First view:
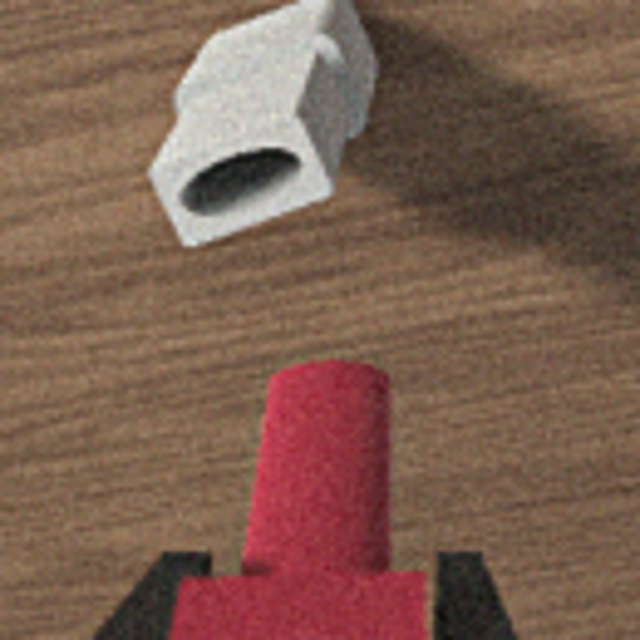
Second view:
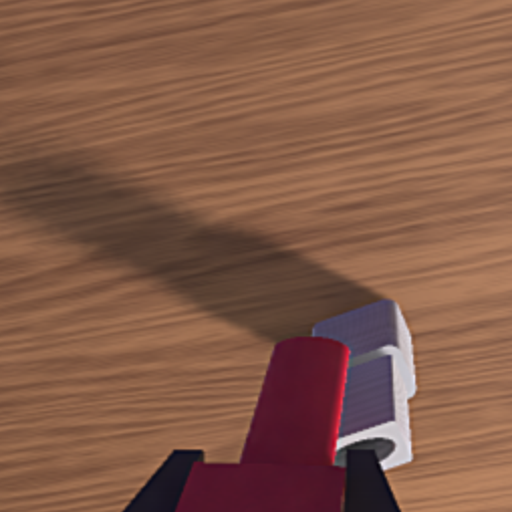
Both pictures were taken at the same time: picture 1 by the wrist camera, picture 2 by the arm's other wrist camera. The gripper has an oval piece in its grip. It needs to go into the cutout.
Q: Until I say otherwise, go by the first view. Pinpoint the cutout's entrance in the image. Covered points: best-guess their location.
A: (240, 182)

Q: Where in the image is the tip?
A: (330, 383)

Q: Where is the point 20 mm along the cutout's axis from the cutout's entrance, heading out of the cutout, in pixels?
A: (209, 258)

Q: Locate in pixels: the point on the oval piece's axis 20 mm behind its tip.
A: (322, 484)

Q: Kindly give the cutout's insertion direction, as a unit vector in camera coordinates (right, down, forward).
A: [0.00, -0.40, 0.92]

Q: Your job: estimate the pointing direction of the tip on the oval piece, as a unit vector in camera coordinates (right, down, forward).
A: [-0.05, -0.41, 0.91]

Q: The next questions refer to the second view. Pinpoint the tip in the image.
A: (311, 350)

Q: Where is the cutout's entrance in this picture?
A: (360, 454)

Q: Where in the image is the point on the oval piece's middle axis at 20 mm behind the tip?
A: (297, 412)

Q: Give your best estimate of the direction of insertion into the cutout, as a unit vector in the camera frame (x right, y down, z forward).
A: [0.00, -0.40, 0.92]

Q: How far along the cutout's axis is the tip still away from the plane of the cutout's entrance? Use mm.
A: 1.6 mm

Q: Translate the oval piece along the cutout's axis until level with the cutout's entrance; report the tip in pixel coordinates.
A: (311, 346)

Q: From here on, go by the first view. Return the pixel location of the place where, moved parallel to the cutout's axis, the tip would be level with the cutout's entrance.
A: (331, 376)

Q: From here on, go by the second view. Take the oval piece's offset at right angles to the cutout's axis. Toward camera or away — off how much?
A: 22.3 mm toward the camera.

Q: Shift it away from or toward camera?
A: Away

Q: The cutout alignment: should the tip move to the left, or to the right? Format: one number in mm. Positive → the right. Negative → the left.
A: 9.9

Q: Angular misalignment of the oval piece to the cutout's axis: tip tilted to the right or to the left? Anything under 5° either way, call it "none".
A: none

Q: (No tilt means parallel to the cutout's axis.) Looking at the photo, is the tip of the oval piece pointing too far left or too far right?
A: It's pointing too far right.

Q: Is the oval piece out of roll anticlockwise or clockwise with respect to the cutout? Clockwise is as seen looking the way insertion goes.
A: clockwise

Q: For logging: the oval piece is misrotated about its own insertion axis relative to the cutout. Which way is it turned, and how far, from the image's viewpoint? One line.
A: clockwise 21 degrees

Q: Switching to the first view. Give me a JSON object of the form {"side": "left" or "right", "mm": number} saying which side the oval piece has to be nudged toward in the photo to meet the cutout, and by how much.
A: {"side": "left", "mm": 14.8}

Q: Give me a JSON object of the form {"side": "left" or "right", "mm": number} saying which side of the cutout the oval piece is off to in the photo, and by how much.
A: {"side": "right", "mm": 14.8}
